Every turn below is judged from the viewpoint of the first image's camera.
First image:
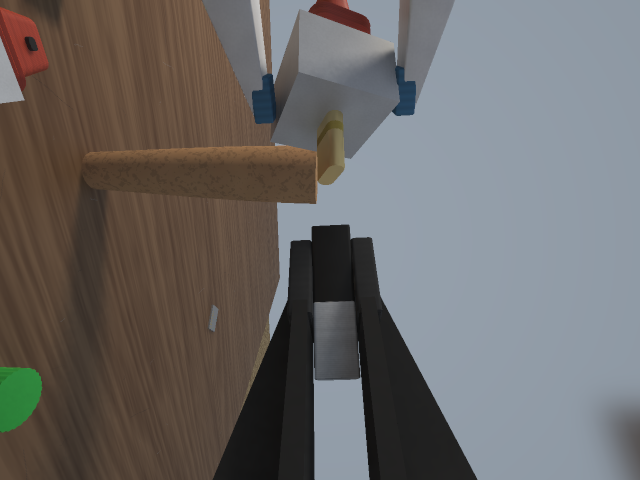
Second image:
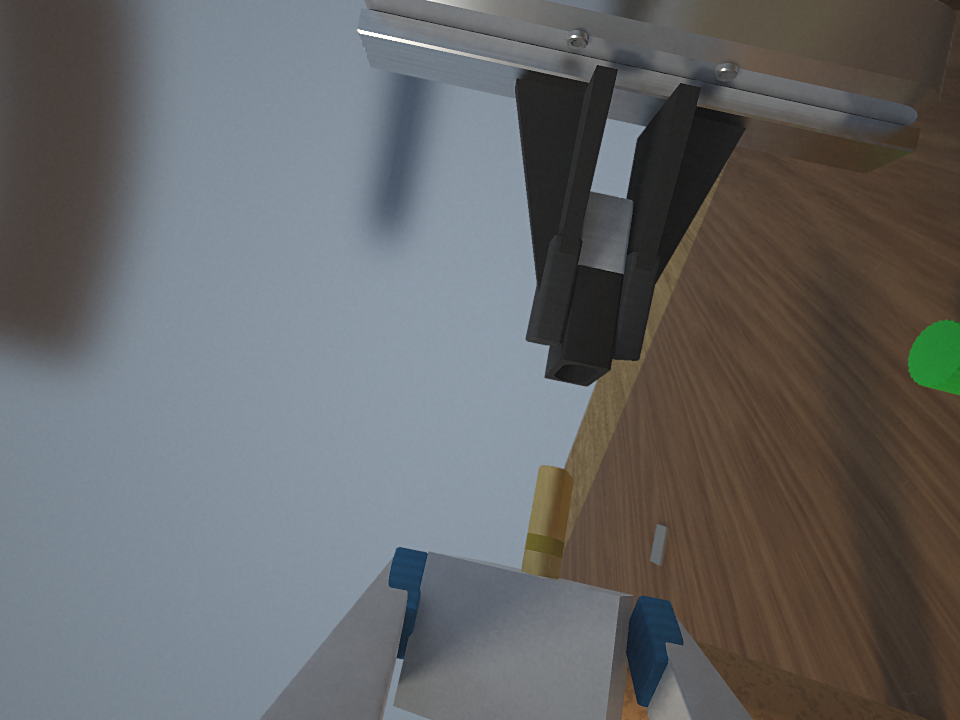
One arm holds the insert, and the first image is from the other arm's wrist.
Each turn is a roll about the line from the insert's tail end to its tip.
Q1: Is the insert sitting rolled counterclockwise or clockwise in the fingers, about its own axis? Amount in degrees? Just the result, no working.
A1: 23.8° clockwise
